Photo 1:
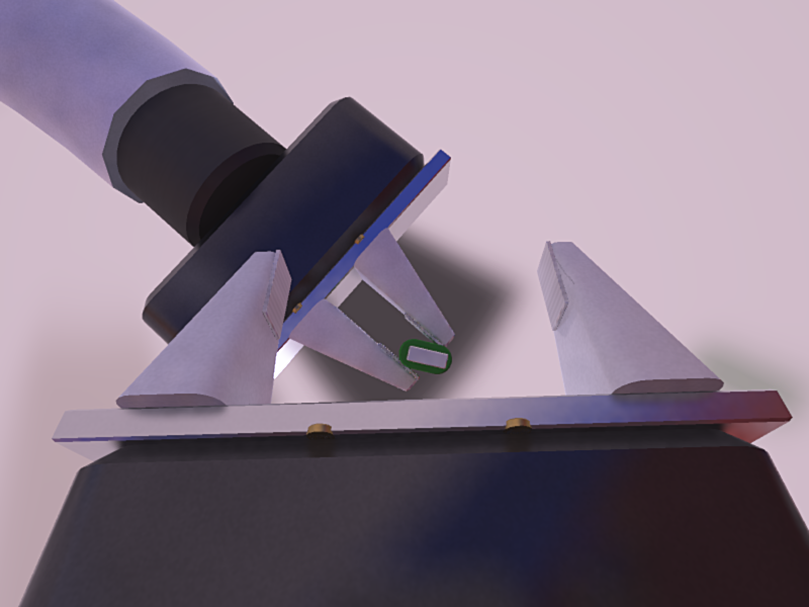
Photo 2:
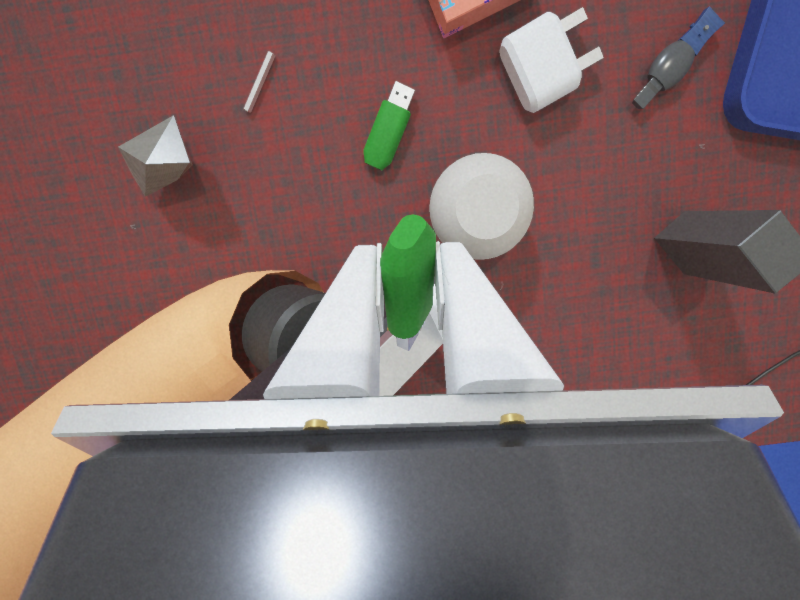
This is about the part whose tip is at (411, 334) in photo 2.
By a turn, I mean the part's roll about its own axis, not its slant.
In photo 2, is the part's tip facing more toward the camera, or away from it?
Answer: Away
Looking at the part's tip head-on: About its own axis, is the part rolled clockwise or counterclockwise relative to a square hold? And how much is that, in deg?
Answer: 28° counterclockwise
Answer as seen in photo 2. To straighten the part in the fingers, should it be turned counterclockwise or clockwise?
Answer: Counterclockwise
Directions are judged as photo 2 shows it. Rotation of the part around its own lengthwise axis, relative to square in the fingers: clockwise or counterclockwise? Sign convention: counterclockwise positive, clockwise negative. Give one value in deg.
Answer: -28
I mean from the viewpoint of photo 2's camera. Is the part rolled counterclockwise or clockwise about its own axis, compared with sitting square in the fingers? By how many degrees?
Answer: 28° clockwise
